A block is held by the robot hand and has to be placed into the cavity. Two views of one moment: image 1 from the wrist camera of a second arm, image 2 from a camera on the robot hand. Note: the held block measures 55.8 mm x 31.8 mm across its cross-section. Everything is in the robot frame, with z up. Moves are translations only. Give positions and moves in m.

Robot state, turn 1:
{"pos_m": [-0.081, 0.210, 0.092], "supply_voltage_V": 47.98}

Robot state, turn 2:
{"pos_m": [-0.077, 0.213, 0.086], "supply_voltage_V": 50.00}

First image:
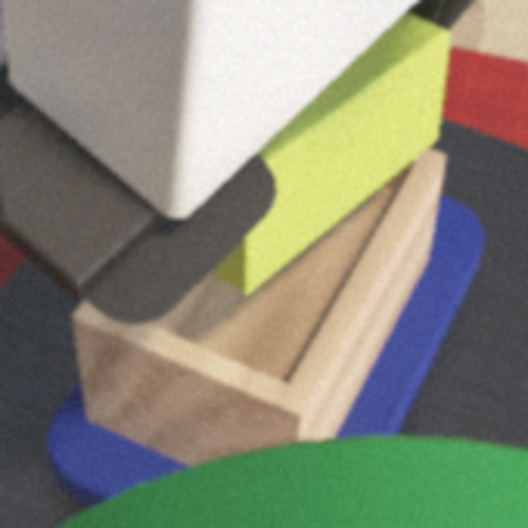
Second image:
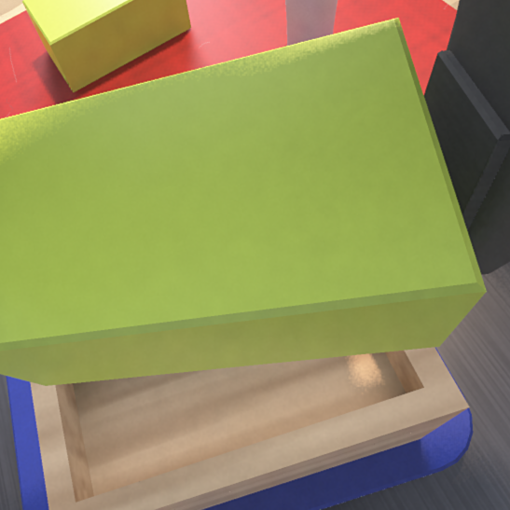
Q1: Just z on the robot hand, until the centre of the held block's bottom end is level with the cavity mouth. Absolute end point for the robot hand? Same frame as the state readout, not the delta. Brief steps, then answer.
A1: Now at [-0.077, 0.213, 0.086]
Move by [0.000, 0.000, -0.023]
x: -0.077 + 0.000 = -0.077
y: 0.213 + 0.000 = 0.213
z: 0.086 - 0.023 = 0.063
=> [-0.077, 0.213, 0.063]
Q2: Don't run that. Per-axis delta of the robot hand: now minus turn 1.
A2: [0.004, 0.003, -0.006]
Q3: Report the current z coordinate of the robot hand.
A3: 0.086
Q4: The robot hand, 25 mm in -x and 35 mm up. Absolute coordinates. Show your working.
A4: Now at [-0.077, 0.213, 0.086]
Move by [-0.025, 0.000, 0.035]
x: -0.077 - 0.025 = -0.102
y: 0.213 + 0.000 = 0.213
z: 0.086 + 0.035 = 0.121
=> [-0.102, 0.213, 0.121]
